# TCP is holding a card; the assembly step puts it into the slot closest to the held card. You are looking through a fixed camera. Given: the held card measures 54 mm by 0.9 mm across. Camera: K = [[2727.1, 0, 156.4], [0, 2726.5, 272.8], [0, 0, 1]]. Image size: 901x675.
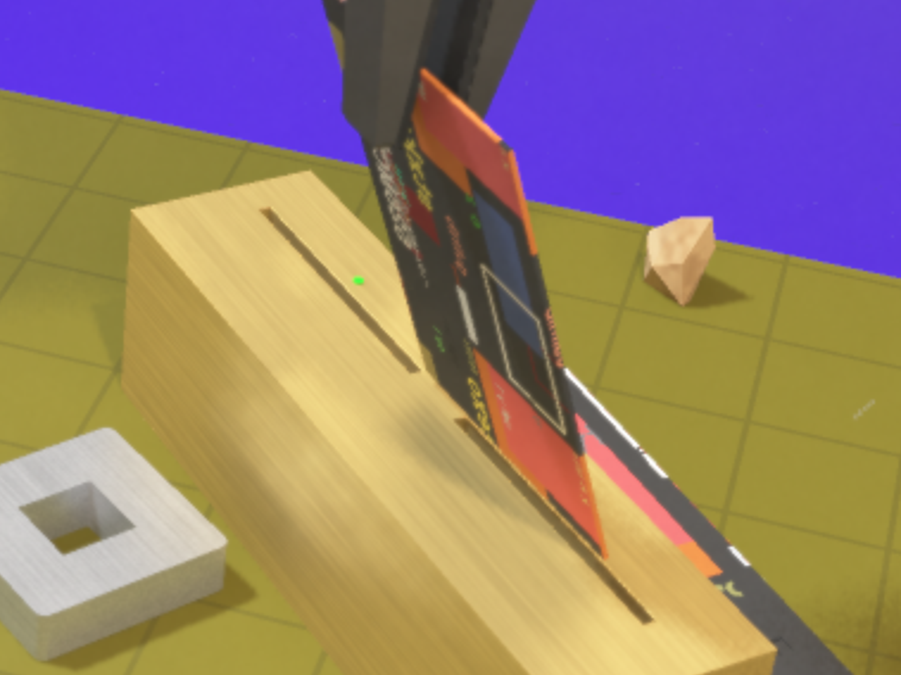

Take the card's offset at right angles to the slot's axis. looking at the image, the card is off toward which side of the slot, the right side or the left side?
the left side
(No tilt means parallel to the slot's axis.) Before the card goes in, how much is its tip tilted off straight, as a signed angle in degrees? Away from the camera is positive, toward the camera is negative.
+13°
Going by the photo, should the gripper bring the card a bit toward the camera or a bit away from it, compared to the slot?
A bit toward the camera, 9 mm.
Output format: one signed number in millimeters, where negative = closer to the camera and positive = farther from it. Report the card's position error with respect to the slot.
9
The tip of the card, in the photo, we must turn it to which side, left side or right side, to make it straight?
left
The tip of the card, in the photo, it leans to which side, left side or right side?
right
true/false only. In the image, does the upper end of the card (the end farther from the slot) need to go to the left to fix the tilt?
false
